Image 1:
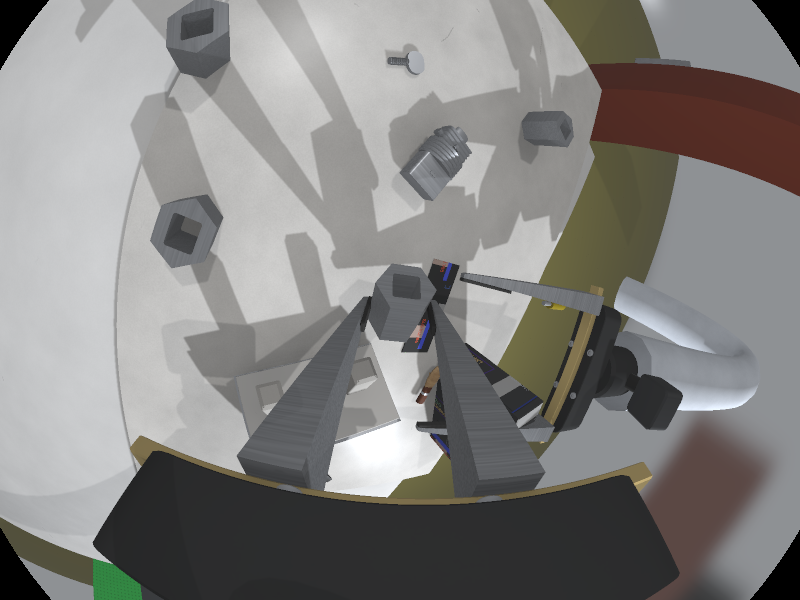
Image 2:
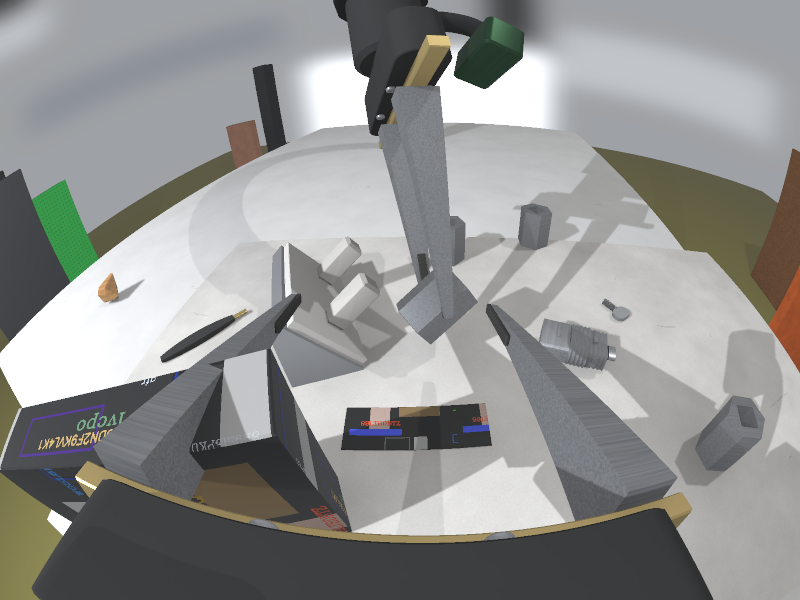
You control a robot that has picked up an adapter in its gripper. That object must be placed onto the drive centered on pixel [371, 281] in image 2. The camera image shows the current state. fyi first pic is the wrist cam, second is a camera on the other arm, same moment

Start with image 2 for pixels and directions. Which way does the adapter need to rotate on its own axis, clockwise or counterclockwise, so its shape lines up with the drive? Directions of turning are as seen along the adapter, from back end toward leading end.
Counterclockwise
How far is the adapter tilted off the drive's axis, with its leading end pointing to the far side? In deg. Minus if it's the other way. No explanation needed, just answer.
-8
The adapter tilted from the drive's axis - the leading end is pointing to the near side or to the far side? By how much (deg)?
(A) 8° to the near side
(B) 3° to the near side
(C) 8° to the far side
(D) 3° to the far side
A
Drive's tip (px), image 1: [363, 369]
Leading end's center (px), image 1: [393, 320]
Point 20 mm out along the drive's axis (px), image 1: [373, 358]
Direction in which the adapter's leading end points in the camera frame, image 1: [-0.21, 0.54, 0.81]
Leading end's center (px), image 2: [413, 324]
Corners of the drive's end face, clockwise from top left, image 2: [362, 272], [375, 281], [380, 291], [367, 282]
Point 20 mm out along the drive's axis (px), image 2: [397, 256]
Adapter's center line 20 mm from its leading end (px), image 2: [441, 298]
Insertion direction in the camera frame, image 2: [-0.70, 0.68, 0.24]
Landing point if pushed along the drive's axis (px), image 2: [410, 326]
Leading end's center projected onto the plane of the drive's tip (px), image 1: [392, 322]
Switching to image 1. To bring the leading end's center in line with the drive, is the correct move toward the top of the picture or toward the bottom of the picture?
Down
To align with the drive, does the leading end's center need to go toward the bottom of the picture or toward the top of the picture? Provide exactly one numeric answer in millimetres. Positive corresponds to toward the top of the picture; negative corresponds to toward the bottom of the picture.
-29.0
